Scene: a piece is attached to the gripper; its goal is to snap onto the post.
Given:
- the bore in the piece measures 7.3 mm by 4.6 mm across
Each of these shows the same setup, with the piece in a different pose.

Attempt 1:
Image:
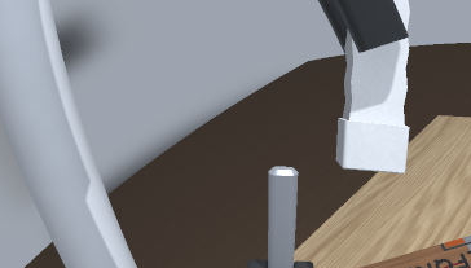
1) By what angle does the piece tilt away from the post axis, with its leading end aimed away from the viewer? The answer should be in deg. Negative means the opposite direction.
-11.9

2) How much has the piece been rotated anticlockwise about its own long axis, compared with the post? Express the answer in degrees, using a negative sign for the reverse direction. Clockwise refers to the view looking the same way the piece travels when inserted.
0.0

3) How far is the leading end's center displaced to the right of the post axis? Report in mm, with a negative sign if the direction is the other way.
19.6

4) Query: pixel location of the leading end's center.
[369, 166]

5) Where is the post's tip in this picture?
[283, 168]

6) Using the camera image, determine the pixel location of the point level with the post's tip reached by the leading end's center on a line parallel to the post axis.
[368, 171]

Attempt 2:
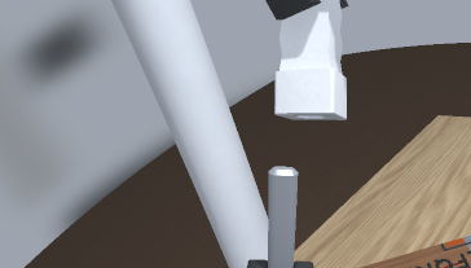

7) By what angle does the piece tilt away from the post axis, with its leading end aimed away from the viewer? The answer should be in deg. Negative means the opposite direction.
-21.5

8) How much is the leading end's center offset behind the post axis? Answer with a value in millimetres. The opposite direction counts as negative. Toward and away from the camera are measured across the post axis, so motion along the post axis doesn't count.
8.9

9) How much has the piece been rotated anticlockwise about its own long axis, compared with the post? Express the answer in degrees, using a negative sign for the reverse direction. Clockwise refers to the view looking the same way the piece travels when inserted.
-24.0

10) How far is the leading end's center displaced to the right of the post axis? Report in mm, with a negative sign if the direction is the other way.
6.1

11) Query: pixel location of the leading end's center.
[311, 117]

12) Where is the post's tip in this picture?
[283, 168]

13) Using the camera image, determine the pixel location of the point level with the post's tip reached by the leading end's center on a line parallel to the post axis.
[309, 156]

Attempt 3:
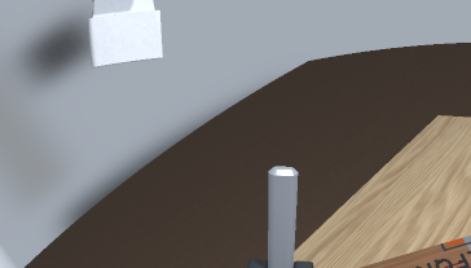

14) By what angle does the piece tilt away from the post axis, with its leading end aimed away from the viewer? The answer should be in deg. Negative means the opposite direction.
-5.0

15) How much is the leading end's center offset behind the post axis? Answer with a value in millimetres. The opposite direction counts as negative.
5.2

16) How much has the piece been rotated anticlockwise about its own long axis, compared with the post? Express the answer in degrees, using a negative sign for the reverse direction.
27.1

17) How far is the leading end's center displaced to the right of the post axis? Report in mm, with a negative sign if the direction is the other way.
-32.9

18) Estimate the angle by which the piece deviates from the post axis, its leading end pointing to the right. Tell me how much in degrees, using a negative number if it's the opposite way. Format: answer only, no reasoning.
-1.0

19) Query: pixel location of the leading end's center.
[125, 63]

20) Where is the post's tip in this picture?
[283, 168]

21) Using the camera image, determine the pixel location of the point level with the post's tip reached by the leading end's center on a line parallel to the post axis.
[141, 171]

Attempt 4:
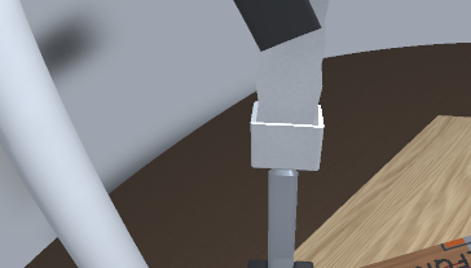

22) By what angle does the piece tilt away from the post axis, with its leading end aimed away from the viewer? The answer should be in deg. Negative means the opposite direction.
10.8

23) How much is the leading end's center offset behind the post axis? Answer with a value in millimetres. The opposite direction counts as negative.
-1.1

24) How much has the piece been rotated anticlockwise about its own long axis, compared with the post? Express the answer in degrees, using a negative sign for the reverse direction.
0.0

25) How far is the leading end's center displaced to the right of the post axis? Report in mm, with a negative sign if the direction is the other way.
0.4

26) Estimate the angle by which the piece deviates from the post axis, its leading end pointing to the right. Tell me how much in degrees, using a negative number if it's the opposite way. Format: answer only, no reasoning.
-1.4

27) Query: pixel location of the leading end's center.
[285, 155]

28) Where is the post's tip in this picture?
[283, 168]

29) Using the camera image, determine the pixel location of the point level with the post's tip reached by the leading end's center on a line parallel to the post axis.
[285, 170]

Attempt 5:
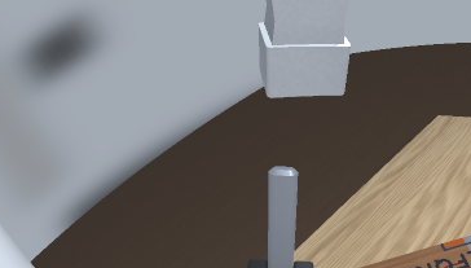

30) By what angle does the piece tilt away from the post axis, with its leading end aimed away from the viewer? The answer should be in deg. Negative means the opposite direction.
21.1

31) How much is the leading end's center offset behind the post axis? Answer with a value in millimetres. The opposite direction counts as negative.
-6.7

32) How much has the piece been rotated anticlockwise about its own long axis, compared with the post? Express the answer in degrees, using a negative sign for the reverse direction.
10.0

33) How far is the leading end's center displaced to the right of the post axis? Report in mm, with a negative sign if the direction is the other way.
3.2

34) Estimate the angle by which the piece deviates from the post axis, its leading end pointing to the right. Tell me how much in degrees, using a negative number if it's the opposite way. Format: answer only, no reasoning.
-1.0

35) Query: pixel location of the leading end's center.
[300, 81]

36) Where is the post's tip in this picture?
[283, 168]

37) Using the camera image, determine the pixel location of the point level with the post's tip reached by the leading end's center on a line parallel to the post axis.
[297, 180]

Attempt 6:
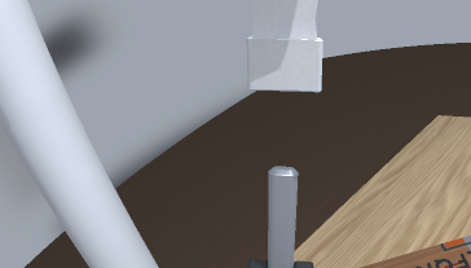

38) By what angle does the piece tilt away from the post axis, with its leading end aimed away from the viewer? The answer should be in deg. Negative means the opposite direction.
0.0

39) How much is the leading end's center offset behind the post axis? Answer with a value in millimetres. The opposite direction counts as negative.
0.0

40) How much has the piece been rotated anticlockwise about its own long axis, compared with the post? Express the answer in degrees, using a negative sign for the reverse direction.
0.0

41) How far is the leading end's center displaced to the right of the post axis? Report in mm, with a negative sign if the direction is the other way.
0.0

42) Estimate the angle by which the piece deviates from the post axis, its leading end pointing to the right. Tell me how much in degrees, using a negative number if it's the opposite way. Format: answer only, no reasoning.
0.0

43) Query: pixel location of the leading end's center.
[284, 86]

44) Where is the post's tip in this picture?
[283, 168]

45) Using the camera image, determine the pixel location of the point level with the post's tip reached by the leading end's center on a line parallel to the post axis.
[283, 168]

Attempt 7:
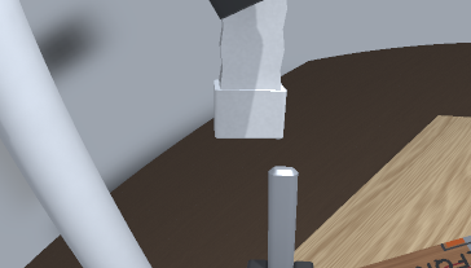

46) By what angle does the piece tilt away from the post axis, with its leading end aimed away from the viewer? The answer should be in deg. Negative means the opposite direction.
1.2

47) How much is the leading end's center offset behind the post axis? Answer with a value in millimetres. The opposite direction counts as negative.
1.3

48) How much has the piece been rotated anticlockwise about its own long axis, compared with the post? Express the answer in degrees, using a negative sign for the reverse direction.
9.9

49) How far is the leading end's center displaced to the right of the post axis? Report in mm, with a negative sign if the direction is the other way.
-8.1

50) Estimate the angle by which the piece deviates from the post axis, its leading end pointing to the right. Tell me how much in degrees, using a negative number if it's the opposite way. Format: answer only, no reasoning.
-3.4

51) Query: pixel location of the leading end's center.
[247, 130]

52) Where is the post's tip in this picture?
[283, 168]

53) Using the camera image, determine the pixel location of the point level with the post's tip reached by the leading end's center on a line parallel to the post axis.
[248, 165]

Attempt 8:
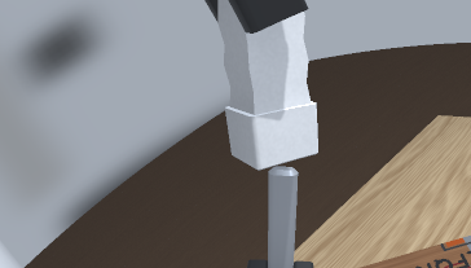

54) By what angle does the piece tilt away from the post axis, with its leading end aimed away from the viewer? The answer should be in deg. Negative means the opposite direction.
0.7

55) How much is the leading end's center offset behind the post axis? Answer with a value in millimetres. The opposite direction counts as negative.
-7.7

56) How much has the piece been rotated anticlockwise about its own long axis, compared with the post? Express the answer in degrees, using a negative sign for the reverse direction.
32.9

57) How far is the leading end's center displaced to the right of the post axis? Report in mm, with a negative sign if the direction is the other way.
-1.9

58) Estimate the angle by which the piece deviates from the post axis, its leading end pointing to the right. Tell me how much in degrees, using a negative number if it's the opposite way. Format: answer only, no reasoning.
5.1

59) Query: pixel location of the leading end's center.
[274, 153]

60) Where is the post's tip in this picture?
[283, 168]

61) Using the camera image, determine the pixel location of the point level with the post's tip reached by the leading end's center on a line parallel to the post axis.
[274, 181]
